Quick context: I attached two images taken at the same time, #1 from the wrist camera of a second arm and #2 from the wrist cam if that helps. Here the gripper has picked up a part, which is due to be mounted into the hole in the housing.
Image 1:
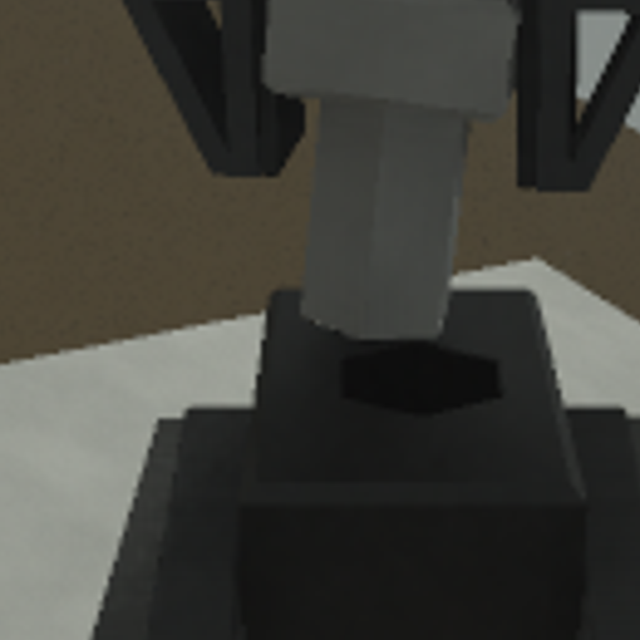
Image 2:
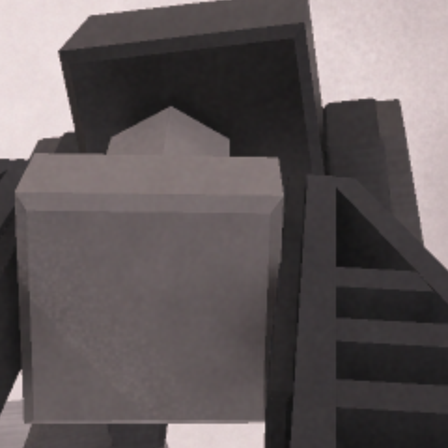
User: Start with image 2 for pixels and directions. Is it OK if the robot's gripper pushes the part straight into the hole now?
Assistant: Not yet. Tilt the part's rear end 4.8 degrees left and 3.2 degrees away from the camera, pivoting on its leading end. Turn it 9.9 degrees counterclockwise, as seen from its rear end. Shift the part 7.2 mm right and 6.7 mm away from the camera. Then guide it straight in.
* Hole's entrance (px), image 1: (420, 377)
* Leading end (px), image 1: (374, 315)
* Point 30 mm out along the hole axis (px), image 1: (424, 27)
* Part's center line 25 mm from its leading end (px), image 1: (404, 39)
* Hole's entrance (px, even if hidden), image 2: (222, 234)
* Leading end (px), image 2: (170, 169)
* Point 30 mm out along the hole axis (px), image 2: (185, 402)
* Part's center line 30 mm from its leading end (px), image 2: (150, 312)
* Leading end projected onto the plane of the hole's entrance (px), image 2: (173, 161)
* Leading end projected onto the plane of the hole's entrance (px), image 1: (374, 336)
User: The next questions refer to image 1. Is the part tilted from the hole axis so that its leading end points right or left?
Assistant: Left
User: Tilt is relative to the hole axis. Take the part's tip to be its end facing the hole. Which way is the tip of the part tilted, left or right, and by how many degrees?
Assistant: Left, 5.7 degrees
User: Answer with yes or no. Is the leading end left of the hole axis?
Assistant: Yes
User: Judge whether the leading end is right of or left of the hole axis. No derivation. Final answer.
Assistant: Left
